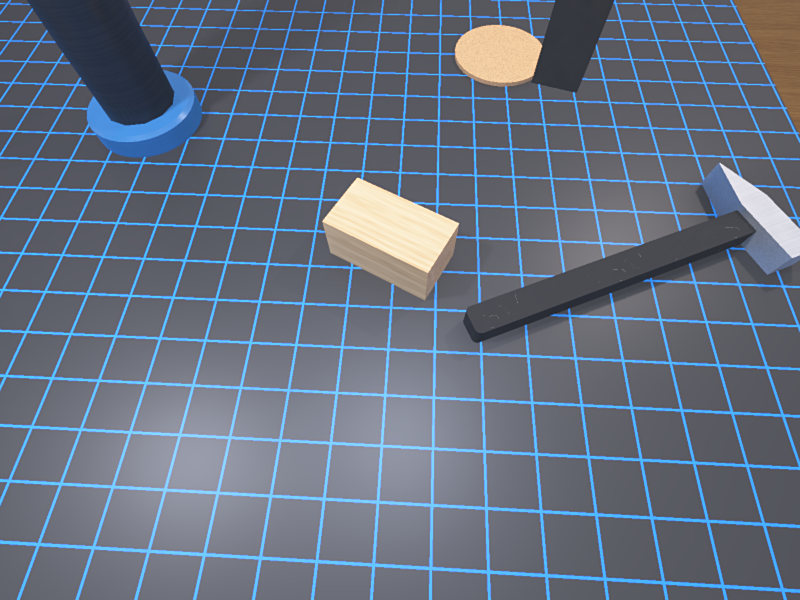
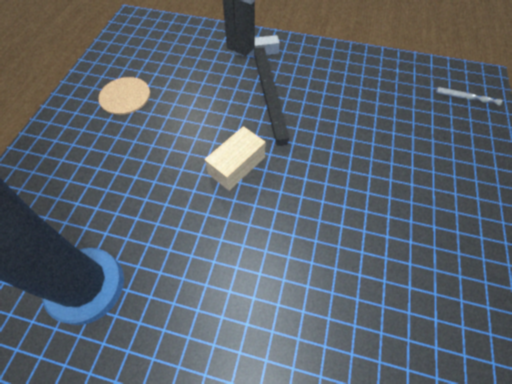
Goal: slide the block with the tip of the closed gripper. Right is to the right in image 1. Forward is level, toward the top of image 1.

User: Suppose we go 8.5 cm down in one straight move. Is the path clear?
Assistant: Yes
